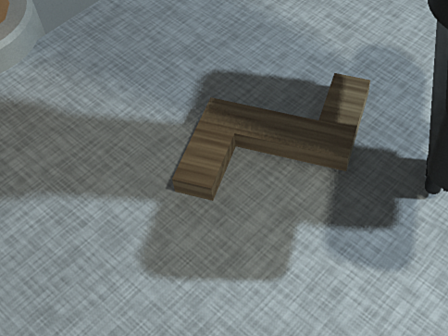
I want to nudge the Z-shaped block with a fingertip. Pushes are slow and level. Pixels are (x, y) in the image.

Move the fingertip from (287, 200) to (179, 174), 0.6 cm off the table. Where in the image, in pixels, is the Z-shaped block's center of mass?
(276, 133)

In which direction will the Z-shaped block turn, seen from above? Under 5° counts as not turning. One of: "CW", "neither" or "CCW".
CW
